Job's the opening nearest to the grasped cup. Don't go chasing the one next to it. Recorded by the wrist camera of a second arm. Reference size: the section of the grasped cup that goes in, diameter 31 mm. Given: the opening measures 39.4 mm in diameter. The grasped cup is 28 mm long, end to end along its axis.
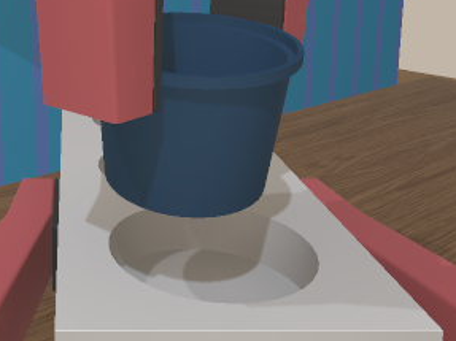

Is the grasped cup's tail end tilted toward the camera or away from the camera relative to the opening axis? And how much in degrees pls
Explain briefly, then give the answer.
Leading end at (183, 173)
20 mm back along its center line: (189, 79)
If it were straight, that would be at (187, 74)
The difference has a component of 3.2 px toward the camera
At about 1.15 px/mm, that's 3.2 / 1.15 = 2.8 mm
Its tail end leans asin(2.8 / 20) = 8° that way, so its leading end points away from the camera
So: toward, 8°

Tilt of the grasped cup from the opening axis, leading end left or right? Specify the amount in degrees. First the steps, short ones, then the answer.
Leading end at (183, 173)
20 mm back along its center line: (189, 79)
If it were straight, that would be at (187, 74)
The difference has a component of 3.1 px right
At about 5.39 px/mm, that's 3.1 / 5.39 = 0.6 mm
Its tail end leans asin(0.6 / 20) = 2° that way, so its leading end points left
So: left, 2°

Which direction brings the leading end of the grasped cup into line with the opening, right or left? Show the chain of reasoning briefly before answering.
Leading end at (183, 173), opening at (210, 245)
Gap along the axis ≈ 12.9 mm
Pushed straight in, it lands at (180, 234)
Its miss has a component of 29.8 px left
Scale that way ≈ 5.18 px/mm
Offset = 29.8 / 5.18 = 5.8 mm
So: right

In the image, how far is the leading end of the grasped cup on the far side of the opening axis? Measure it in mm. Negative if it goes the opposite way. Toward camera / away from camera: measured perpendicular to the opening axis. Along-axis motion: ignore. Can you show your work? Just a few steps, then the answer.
Leading end at (183, 173), opening at (210, 245)
Gap along the axis ≈ 12.9 mm
Pushed straight in, it lands at (180, 234)
Its miss has a component of 8.9 px away from the camera
Scale that way ≈ 2.34 px/mm
Offset = 8.9 / 2.34 = 3.8 mm
So: 3.8

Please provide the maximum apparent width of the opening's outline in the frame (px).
212 px

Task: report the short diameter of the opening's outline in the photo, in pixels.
97 px
